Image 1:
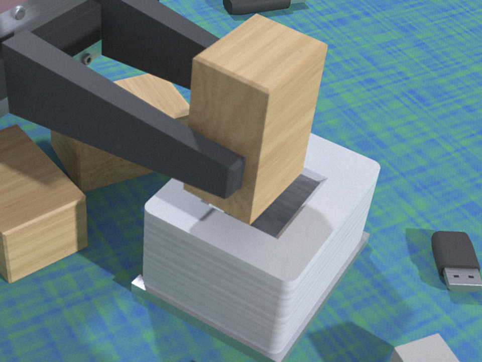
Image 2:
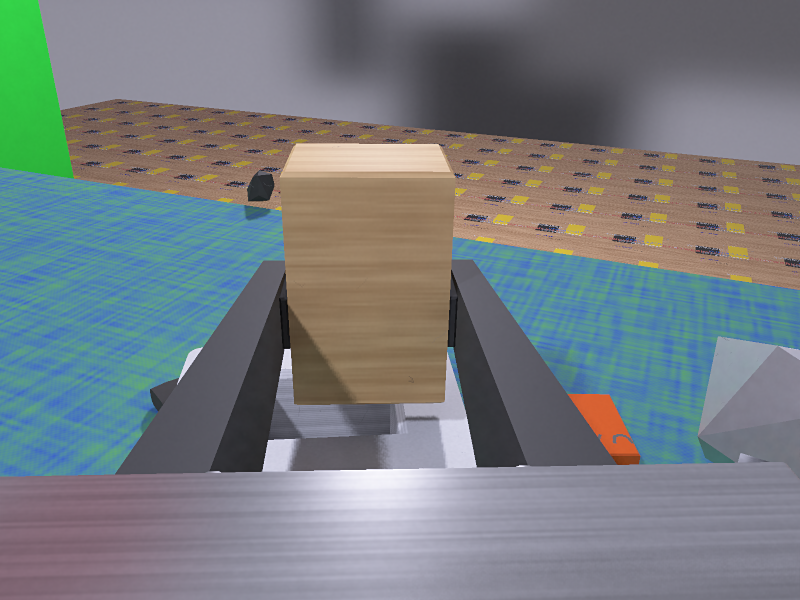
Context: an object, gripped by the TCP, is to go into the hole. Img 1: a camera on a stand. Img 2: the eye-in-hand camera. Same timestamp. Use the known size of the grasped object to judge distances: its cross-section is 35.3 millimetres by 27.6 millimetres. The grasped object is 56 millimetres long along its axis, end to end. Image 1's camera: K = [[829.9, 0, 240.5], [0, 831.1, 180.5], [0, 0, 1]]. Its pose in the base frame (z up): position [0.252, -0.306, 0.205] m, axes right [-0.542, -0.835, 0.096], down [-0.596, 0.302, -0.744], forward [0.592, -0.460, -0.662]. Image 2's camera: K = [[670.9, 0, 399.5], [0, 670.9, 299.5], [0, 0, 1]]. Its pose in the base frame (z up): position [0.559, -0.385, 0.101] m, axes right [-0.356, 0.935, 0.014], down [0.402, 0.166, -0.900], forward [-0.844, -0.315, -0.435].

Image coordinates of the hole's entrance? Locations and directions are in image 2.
(326, 399)

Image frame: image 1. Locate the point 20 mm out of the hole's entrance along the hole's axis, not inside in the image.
(272, 147)

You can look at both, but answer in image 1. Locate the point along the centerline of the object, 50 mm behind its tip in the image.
(260, 64)

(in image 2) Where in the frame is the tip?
(369, 375)

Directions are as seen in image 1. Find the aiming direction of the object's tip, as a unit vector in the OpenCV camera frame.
[-0.10, 0.74, 0.66]

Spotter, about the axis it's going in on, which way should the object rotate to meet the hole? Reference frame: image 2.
Counterclockwise

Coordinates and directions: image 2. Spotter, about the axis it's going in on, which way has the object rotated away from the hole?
Clockwise

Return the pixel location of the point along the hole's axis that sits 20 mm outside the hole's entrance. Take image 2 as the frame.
(324, 332)

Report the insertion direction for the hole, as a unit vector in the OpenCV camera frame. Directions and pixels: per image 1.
[-0.10, 0.74, 0.66]

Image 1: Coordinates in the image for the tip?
(243, 182)

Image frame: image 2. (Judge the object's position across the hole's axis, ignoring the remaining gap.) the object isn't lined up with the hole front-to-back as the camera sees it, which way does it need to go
back, away from the camera

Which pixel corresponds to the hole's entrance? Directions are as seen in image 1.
(265, 189)

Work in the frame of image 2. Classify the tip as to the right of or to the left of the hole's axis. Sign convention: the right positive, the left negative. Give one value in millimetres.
11

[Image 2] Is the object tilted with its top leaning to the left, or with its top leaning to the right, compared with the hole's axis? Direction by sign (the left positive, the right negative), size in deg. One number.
0

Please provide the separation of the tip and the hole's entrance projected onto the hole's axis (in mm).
9 mm

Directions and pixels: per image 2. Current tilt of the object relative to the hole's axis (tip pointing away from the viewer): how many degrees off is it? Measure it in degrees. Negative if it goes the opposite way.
0

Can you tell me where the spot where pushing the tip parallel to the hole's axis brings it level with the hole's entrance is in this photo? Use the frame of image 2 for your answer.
(369, 406)

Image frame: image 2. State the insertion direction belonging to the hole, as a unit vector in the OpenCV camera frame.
[-0.01, 0.90, 0.43]

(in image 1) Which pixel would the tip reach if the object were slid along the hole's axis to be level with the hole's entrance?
(241, 201)

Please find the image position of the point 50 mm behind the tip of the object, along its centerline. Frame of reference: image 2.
(368, 182)
